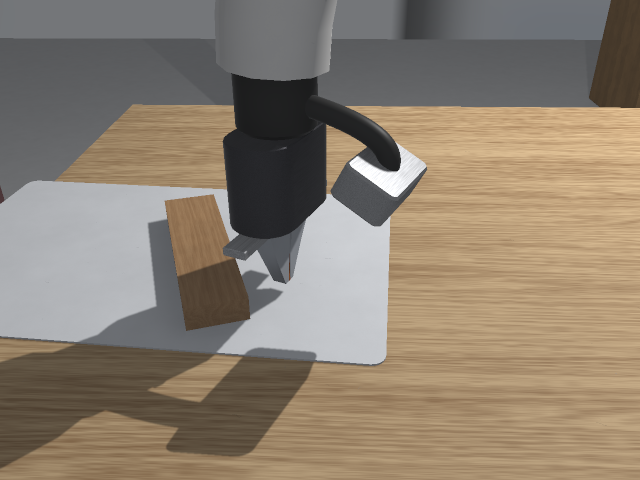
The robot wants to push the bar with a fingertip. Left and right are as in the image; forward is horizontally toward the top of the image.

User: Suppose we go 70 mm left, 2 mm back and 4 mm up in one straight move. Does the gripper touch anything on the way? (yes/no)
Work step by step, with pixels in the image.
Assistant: Path of the gripper's tip: (283, 279) to (187, 276)
Height above the table: 9 mm to 14 mm
After 22 mm, a finger hits the bar at (240, 273).
Answer: yes
